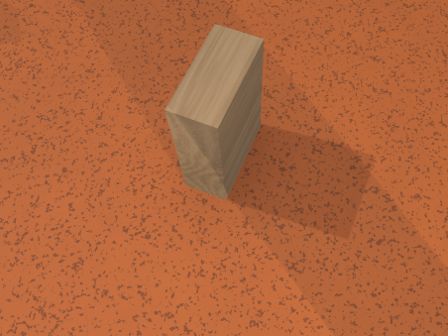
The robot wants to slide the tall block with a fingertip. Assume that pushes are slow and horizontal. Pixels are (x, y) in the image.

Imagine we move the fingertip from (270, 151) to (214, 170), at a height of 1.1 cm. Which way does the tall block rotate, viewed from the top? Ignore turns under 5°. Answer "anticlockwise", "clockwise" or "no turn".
clockwise

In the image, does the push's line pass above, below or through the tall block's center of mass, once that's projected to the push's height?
Below it

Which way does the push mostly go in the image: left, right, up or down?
left
